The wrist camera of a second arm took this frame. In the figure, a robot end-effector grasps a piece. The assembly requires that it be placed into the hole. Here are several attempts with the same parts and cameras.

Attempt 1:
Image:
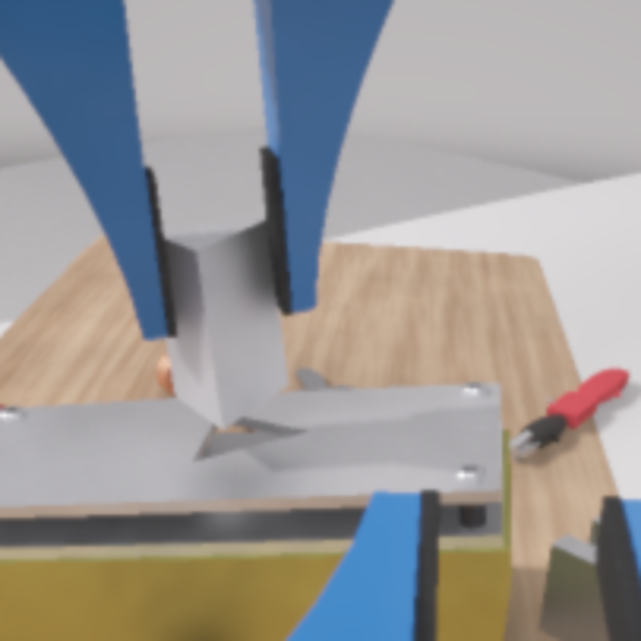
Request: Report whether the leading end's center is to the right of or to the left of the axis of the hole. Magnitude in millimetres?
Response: 1 mm left
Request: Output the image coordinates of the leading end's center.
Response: (228, 402)
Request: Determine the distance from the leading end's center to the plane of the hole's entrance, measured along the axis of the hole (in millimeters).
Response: 9

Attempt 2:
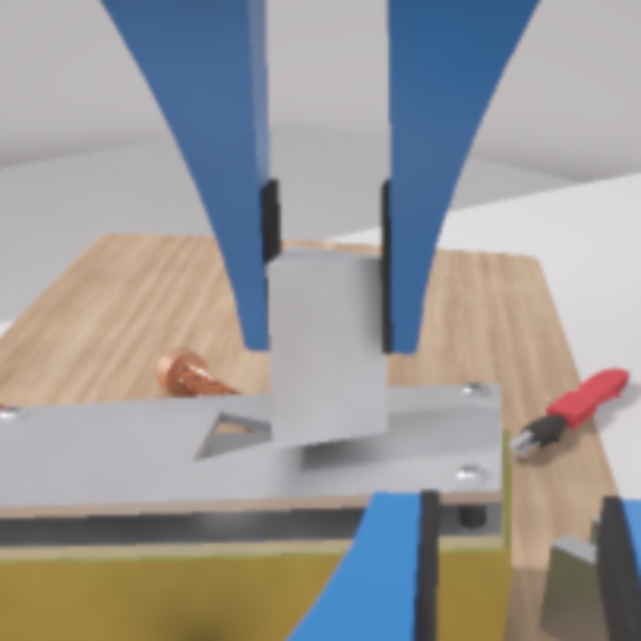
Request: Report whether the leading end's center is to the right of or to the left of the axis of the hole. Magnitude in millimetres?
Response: 16 mm right
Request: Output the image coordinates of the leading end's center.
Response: (317, 430)
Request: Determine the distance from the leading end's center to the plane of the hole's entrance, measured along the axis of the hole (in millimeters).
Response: 3

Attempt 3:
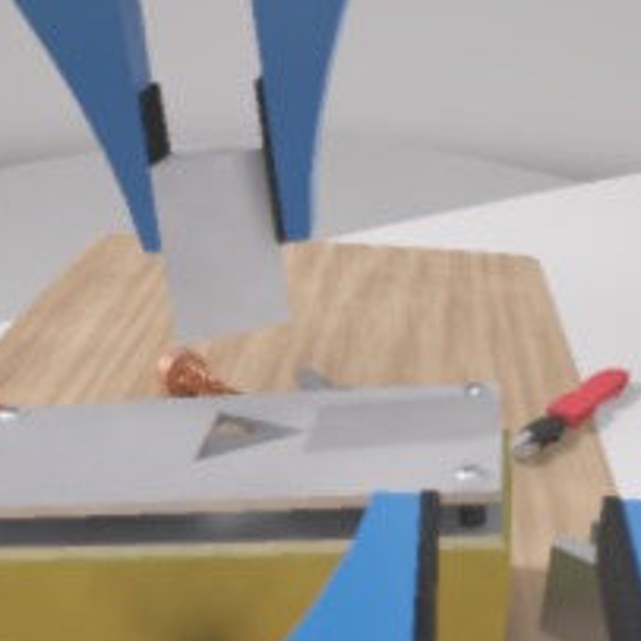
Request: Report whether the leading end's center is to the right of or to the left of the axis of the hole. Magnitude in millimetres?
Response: 0 mm
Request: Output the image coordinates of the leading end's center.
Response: (224, 325)
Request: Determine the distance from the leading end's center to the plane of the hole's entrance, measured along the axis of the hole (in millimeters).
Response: 24

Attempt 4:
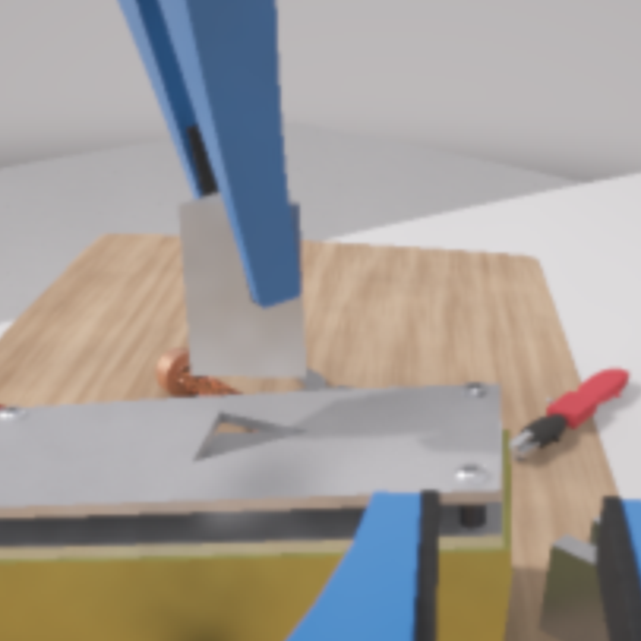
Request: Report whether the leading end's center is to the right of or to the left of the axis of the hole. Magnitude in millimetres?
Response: 5 mm right
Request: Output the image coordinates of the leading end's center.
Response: (256, 364)
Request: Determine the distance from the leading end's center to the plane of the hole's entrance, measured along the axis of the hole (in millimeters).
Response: 14

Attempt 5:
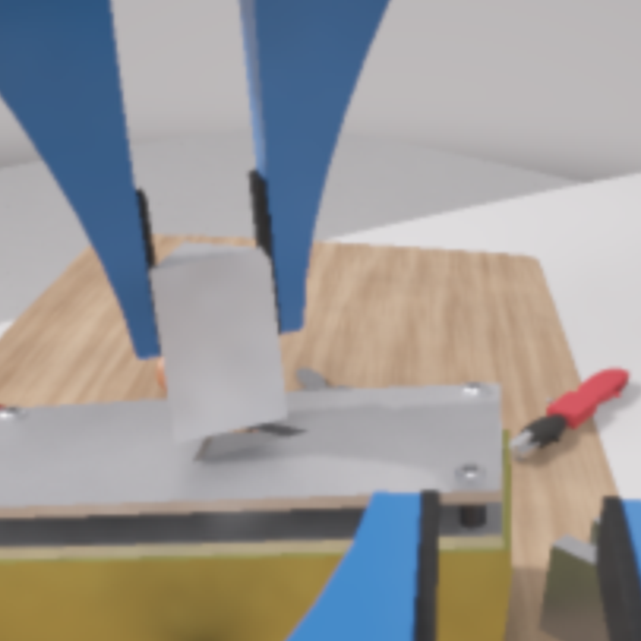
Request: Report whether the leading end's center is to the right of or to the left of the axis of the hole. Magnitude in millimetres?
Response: 3 mm left
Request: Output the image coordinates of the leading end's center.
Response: (222, 420)
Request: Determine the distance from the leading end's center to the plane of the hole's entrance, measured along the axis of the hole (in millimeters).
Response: 5
